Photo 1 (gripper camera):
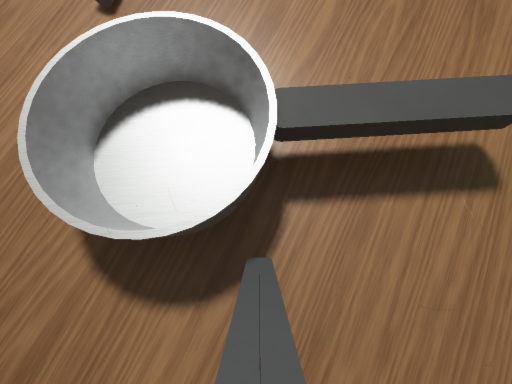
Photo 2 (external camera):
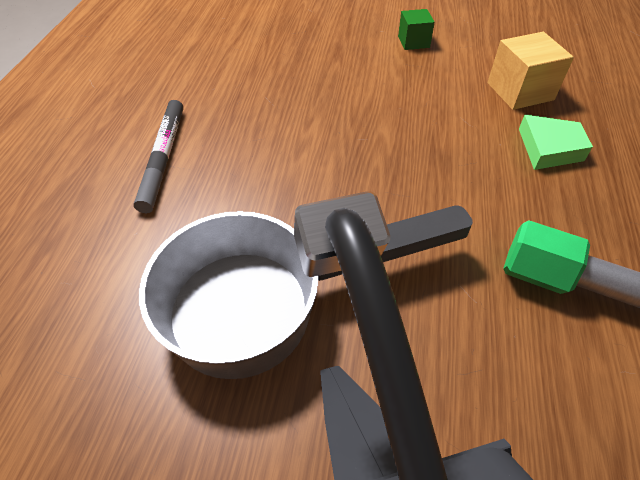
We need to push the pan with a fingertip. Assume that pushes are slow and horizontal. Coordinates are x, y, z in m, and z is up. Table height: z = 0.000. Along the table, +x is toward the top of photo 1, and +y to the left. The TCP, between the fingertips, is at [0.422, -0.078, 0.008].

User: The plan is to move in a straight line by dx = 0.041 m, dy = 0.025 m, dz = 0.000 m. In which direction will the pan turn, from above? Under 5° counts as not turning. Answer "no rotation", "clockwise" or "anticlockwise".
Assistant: no rotation
